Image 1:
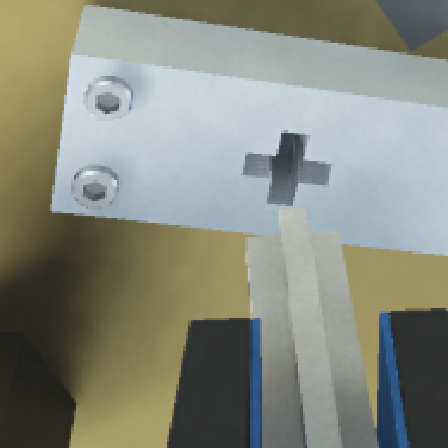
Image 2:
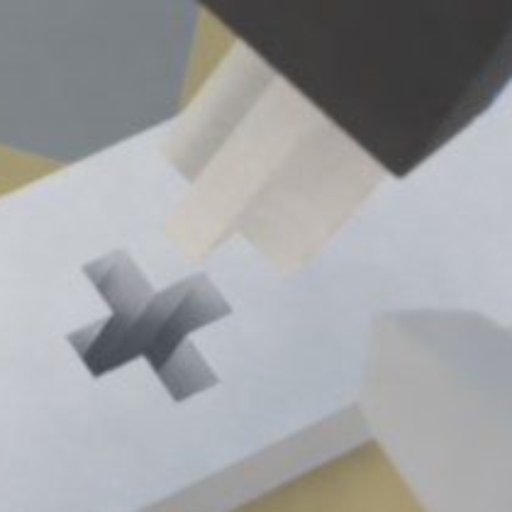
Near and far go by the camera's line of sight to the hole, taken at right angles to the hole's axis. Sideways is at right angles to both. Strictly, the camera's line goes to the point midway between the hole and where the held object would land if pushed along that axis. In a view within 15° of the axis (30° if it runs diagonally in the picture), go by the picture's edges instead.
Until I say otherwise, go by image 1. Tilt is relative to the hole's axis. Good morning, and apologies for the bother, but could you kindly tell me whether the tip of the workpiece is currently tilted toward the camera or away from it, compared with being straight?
Toward
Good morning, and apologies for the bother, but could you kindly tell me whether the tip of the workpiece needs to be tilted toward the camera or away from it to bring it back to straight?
Away
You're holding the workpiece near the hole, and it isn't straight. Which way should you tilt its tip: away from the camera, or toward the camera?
away
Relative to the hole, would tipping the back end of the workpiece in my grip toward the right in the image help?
No
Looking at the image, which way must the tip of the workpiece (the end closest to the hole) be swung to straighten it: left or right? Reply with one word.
right
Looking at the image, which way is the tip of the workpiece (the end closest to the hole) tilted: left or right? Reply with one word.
left
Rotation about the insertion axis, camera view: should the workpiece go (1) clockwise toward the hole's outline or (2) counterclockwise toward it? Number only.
1
